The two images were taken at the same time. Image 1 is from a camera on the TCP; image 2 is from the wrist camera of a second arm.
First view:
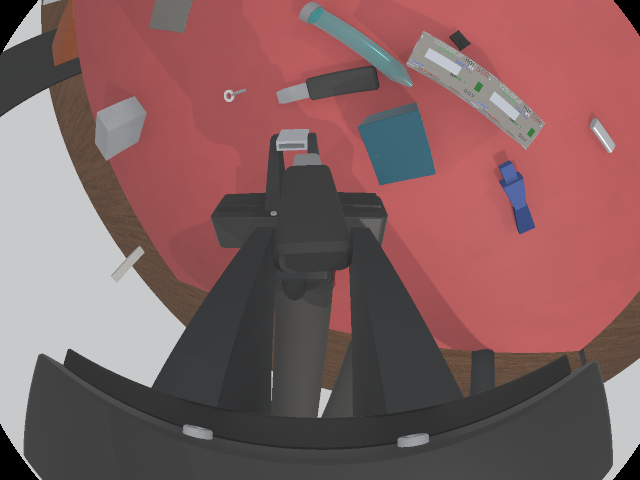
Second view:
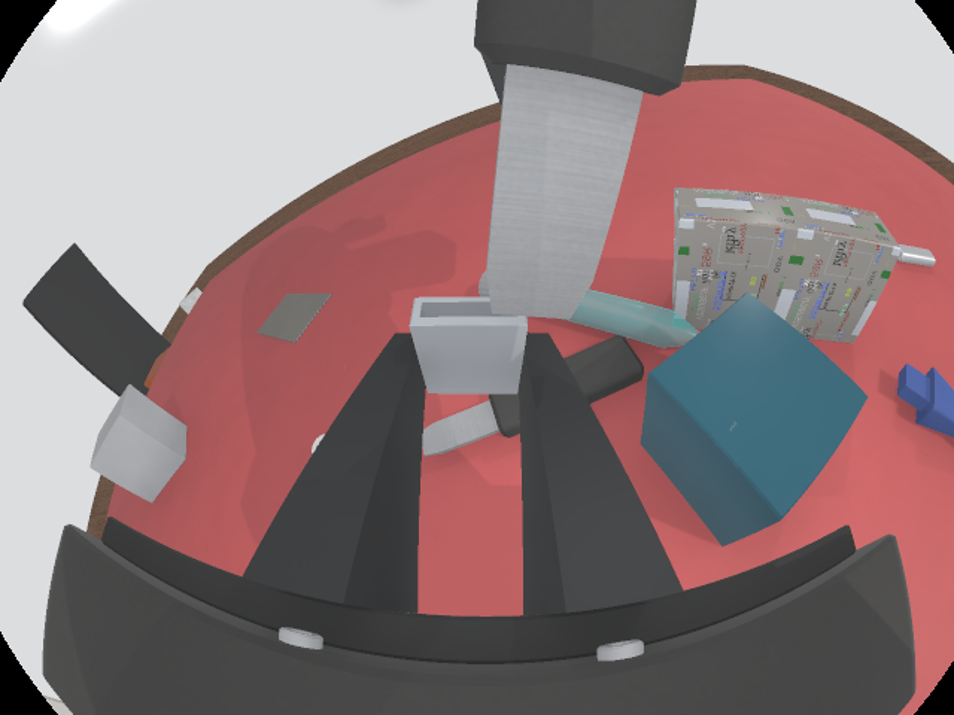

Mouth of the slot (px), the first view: [291, 145]
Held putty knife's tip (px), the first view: [306, 154]
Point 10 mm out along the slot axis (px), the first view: [289, 152]
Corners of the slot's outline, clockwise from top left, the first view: [278, 144], [304, 143], [304, 148], [278, 148]
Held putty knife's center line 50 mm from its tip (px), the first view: [308, 184]
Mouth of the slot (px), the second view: [468, 309]
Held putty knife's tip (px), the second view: [531, 314]
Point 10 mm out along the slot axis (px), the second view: [466, 266]
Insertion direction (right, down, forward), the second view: [0.00, 0.57, 0.82]
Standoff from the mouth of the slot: 3.9 mm
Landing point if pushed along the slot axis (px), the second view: [529, 329]
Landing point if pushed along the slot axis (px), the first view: [307, 152]
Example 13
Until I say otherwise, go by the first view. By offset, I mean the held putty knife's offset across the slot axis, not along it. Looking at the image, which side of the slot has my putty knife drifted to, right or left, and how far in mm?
Right, 11.2 mm
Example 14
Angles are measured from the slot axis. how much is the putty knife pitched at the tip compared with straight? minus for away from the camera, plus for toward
-9.5°
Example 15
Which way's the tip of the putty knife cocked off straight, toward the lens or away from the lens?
Away
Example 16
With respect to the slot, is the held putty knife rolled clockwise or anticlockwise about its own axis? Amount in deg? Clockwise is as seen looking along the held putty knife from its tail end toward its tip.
0.0 deg
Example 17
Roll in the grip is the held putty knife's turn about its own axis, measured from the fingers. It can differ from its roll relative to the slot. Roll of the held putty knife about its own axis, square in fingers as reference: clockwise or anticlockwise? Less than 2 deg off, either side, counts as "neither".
neither
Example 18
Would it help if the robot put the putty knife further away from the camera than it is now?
No
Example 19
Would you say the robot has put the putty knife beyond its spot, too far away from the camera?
Yes
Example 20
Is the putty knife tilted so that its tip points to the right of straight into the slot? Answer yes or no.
no
